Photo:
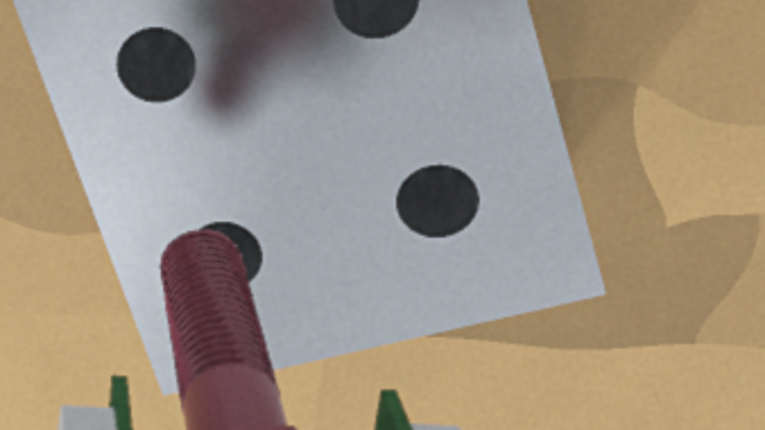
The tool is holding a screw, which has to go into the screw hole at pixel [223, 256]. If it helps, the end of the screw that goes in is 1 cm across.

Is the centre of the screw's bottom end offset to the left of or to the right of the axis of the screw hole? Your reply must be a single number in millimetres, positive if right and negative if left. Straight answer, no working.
-2.8
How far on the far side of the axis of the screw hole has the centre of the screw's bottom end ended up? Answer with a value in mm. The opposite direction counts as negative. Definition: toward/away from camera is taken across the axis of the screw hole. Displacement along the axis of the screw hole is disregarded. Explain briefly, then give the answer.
Tip at [200, 264], screw hole at [223, 256]
Gap along the axis ≈ 30.0 mm
Pushed straight in, it lands at [211, 168]
Its miss has a component of 86.4 px to the near side
Scale that way ≈ 6.54 px/mm
Offset = 86.4 / 6.54 = 13.2 mm
Answer: -13.2
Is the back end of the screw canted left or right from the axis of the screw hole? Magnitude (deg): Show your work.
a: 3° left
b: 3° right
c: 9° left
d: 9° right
Tip at [200, 264]
30 mm back along its center line: [231, 404]
If it were straight, that would be at [185, 397]
The difference has a component of 46.1 px right
At about 10.18 px/mm, that's 46.1 / 10.18 = 4.5 mm
Its back end leans asin(4.5 / 30) = 9° that way, so its tip points left
Answer: d
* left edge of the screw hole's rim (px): [185, 252]
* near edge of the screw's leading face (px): [203, 228]
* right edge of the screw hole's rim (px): [262, 260]
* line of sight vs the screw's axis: 28°
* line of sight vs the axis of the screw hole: 26°
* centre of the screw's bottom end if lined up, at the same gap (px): [215, 363]
